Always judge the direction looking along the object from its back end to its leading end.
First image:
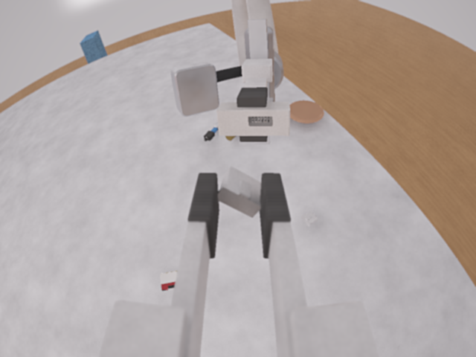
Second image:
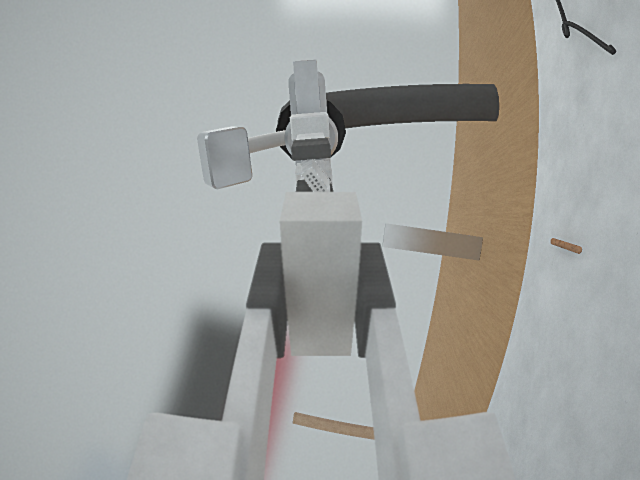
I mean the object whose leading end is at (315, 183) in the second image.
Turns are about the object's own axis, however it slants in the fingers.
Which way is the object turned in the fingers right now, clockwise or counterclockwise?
clockwise
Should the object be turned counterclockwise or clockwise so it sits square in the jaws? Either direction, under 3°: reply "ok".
counterclockwise
